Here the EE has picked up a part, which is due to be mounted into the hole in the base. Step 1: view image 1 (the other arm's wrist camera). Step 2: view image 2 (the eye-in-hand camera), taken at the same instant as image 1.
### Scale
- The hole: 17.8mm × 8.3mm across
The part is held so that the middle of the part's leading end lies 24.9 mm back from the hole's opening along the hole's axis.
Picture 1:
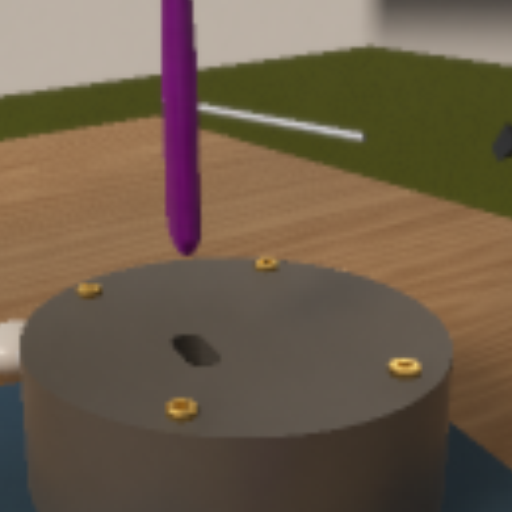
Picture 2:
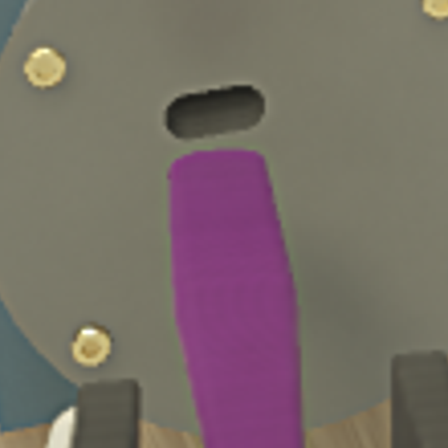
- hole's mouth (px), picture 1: (195, 350)
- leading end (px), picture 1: (184, 249)
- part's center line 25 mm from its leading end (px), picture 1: (180, 139)
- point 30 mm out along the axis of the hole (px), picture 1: (193, 226)
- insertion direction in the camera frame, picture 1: [0.03, 0.96, 0.28]
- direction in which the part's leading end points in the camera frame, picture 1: [0.05, 0.97, 0.25]
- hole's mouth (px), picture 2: (214, 112)
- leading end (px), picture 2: (216, 159)
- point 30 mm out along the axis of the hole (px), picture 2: (219, 188)
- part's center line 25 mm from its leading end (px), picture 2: (226, 237)
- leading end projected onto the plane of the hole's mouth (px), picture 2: (213, 99)
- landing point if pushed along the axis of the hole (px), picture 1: (185, 351)
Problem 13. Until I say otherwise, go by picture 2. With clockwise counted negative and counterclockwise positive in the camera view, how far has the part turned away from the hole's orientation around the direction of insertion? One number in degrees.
-7°
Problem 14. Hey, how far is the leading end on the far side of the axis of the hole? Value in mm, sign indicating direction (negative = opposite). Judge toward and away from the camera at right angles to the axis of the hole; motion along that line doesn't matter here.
-2.3
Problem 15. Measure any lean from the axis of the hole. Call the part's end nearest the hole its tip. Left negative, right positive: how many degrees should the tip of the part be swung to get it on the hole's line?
2°
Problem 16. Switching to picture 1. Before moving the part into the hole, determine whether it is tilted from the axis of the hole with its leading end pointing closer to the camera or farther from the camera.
closer
